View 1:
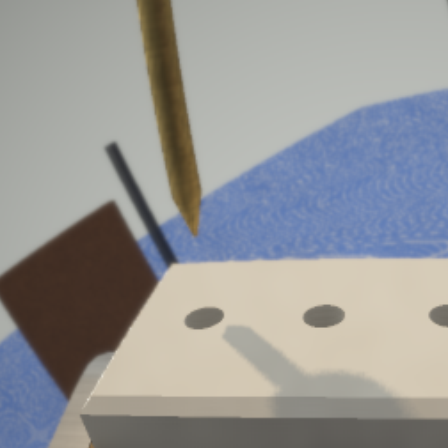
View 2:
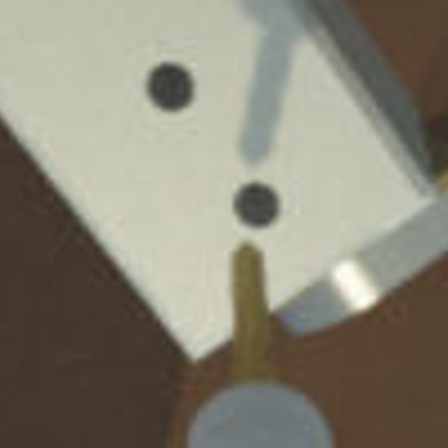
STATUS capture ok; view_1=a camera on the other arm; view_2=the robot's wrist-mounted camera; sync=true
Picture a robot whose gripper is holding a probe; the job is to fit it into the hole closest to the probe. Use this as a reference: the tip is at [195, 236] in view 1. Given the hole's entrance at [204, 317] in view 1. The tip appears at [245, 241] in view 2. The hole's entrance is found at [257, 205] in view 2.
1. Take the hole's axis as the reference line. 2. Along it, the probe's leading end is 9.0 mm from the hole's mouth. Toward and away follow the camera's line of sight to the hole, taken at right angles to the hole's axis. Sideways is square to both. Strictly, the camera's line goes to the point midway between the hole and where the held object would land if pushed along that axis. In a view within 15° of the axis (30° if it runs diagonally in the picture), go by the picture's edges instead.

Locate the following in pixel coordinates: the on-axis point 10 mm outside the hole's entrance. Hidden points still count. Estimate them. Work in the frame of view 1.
[186, 232]
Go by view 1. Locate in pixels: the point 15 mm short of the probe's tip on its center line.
[167, 89]
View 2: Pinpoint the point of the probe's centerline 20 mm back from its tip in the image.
[252, 333]
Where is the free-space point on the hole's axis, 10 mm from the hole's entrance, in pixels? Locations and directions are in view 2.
[258, 242]
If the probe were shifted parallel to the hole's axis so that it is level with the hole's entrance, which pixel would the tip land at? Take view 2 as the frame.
[244, 208]
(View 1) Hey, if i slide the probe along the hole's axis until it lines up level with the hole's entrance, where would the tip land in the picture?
[210, 312]
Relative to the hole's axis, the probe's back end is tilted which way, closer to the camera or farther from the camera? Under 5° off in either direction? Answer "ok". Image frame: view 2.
ok
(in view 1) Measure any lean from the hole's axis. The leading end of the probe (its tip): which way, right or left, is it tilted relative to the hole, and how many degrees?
Right, 2°
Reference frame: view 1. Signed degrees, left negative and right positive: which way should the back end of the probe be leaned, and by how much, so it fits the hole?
+2°
